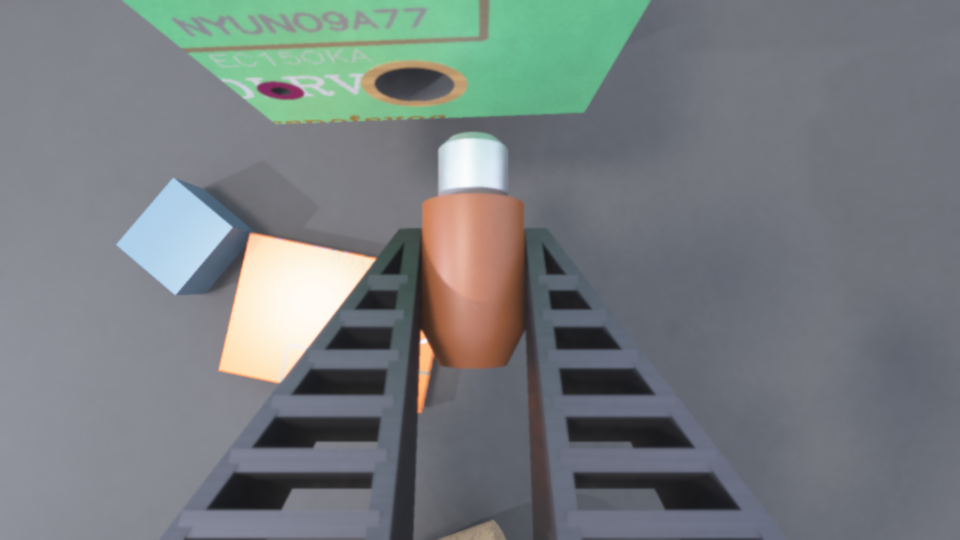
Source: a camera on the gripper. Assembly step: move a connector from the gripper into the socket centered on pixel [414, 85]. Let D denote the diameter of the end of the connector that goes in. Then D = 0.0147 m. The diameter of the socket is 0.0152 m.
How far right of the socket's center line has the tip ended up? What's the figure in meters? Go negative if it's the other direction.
0.011
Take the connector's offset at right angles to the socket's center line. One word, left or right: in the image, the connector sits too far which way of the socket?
right
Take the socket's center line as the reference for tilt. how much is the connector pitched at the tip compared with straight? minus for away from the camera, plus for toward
-3°
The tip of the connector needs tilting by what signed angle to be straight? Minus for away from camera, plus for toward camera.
+3°
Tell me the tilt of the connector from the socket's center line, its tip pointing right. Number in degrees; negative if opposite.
2
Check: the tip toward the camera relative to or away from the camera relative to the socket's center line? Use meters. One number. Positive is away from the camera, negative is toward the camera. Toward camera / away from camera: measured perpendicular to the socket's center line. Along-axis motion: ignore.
0.010
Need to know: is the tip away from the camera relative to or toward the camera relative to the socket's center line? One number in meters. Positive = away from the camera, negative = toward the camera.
0.010
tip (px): (473, 141)
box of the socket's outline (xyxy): [374, 67, 454, 101]
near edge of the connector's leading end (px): (474, 132)
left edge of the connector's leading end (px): (449, 140)
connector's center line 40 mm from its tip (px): (473, 330)
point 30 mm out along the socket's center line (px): (419, 242)
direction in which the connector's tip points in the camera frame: [0.00, -1.00, 0.10]
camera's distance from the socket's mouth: 9.7 cm
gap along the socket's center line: 0.008 m
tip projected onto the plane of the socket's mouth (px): (472, 106)
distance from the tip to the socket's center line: 0.015 m
